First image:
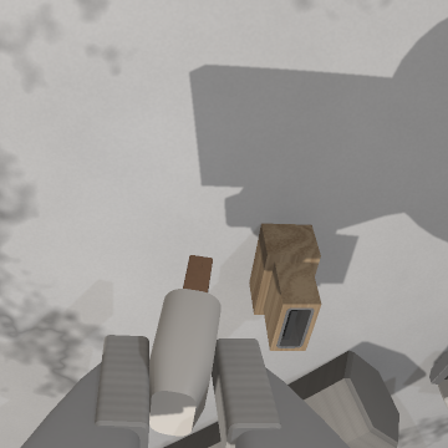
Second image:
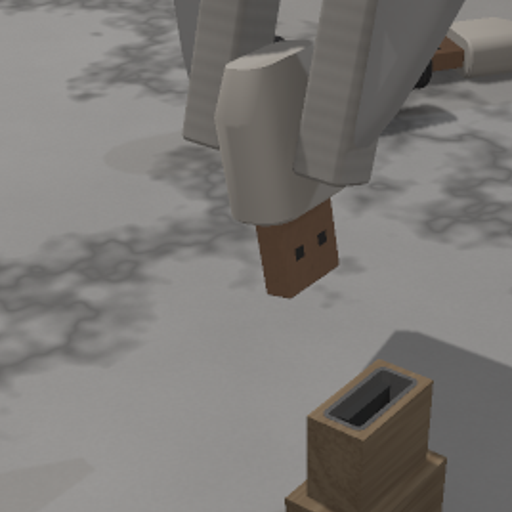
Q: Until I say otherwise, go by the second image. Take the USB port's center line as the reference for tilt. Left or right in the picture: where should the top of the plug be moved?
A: Right

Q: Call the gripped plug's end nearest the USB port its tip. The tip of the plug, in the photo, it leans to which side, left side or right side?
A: right

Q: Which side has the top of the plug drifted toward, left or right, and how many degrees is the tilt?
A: Left, 8.3°

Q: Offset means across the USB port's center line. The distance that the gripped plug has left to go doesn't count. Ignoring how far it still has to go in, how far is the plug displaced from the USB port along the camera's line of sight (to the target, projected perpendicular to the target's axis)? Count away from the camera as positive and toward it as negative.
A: +26.8 mm

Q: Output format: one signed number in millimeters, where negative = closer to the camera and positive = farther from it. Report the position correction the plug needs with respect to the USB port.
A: -26.8

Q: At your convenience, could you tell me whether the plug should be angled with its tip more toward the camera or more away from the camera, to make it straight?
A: Away

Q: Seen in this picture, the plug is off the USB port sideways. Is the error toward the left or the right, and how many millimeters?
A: Toward the left, 9.4 mm

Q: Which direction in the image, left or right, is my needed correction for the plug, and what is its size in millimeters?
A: Right, 9.4 mm

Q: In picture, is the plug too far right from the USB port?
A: No
